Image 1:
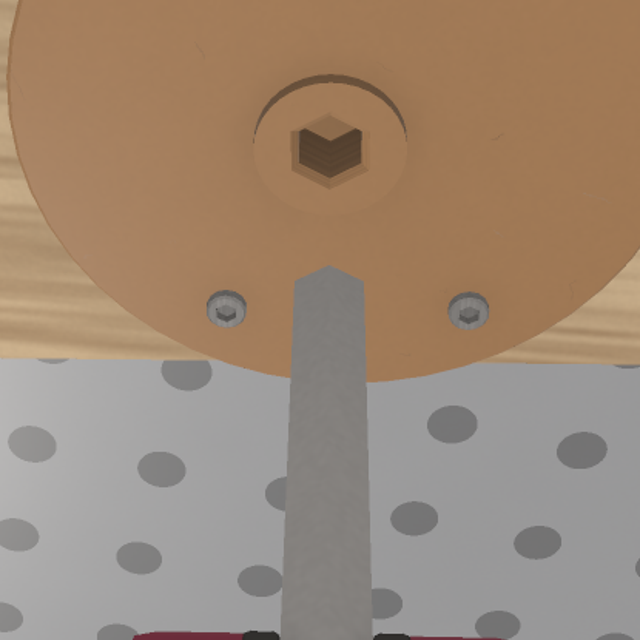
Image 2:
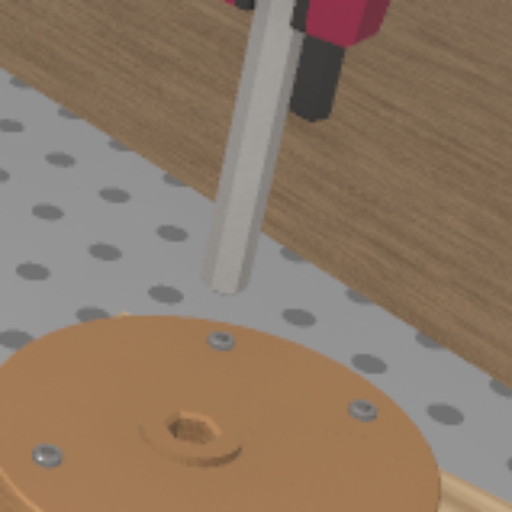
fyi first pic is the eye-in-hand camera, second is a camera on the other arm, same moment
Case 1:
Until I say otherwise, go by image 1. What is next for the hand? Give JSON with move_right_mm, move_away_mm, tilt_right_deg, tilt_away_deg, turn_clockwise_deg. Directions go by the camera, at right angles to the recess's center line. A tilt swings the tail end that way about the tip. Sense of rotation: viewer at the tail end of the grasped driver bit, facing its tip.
{"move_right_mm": 0.0, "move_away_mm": 0.0, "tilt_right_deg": 0, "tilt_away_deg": 0, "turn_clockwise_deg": 0}
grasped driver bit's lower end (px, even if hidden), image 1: (329, 294)
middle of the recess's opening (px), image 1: (330, 151)
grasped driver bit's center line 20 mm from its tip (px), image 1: (327, 453)
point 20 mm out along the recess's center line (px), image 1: (329, 268)
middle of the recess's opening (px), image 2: (192, 427)
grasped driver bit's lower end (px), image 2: (223, 285)
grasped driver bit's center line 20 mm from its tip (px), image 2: (251, 154)
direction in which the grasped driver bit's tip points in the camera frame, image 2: [-0.14, 0.85, 0.50]
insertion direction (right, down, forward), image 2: [-0.14, 0.85, 0.50]
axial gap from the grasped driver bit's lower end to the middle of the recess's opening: 24 mm
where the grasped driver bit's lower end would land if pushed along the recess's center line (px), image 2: (192, 427)
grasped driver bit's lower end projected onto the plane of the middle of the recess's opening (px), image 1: (330, 151)
